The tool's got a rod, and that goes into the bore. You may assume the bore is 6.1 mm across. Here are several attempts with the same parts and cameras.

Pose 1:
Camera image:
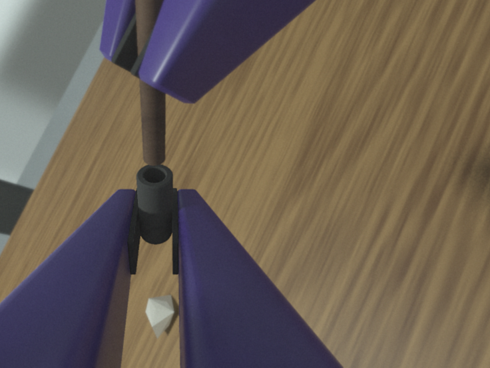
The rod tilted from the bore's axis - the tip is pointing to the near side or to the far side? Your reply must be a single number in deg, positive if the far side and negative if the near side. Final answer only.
2
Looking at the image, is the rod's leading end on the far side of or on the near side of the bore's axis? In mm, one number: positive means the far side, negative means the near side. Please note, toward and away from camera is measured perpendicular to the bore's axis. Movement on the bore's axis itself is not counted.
-0.1

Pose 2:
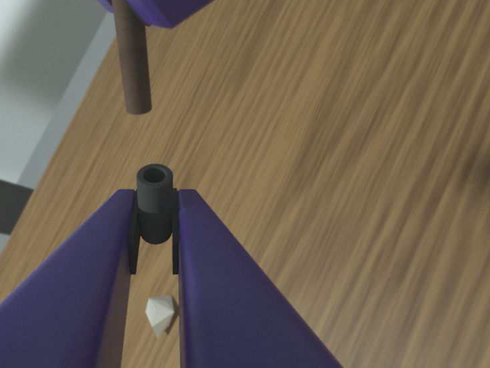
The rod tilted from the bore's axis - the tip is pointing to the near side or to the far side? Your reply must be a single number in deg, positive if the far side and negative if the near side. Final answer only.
-2
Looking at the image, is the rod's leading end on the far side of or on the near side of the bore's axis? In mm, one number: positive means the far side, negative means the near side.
-1.9

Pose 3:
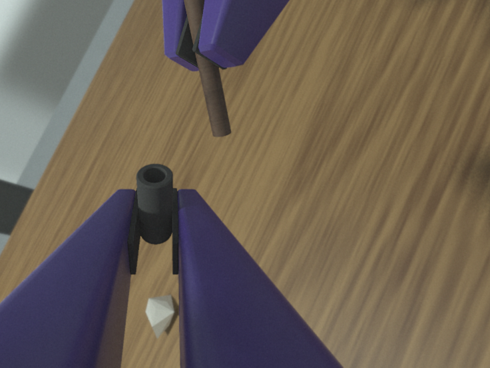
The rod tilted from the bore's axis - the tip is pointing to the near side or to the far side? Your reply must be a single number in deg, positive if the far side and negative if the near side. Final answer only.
-15
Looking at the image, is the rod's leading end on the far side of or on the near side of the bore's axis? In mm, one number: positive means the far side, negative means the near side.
17.2
